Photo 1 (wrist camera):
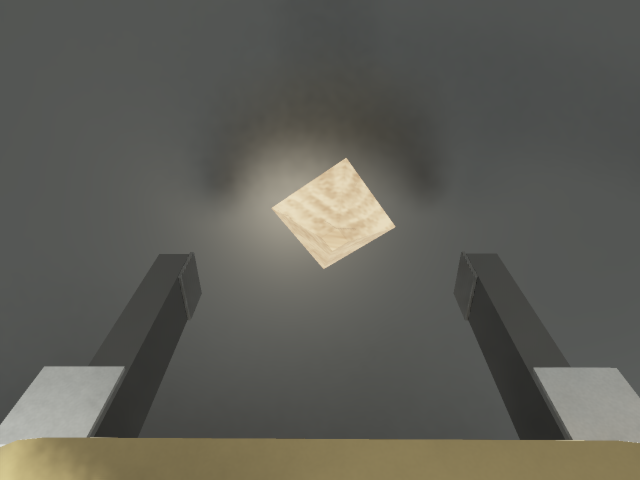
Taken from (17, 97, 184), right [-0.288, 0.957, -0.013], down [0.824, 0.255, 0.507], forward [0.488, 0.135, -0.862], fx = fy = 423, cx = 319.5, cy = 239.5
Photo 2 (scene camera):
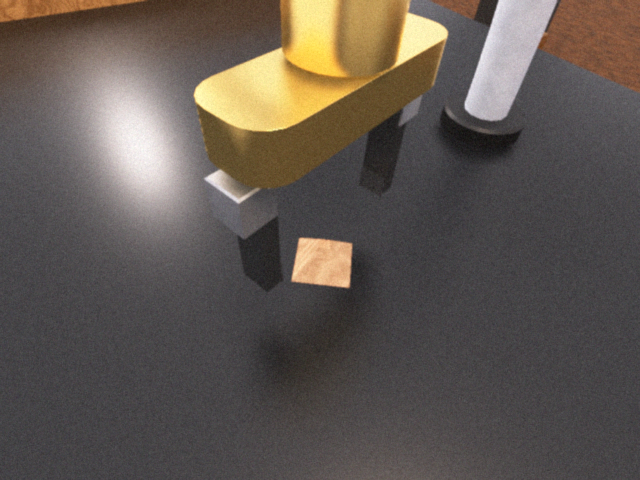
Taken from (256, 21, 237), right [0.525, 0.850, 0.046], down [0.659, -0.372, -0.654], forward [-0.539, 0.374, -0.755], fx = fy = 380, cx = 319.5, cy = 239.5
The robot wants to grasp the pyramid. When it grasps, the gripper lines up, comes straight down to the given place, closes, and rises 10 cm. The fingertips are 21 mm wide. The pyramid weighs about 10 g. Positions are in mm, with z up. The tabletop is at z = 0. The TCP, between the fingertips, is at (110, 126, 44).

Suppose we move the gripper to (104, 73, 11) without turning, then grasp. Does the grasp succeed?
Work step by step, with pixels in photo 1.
Open fingertips: (101, 191) and (333, 190)
Their height above the table: 11 mm
Way in: a finger hits the pyramid at (338, 217).
Answer: No.
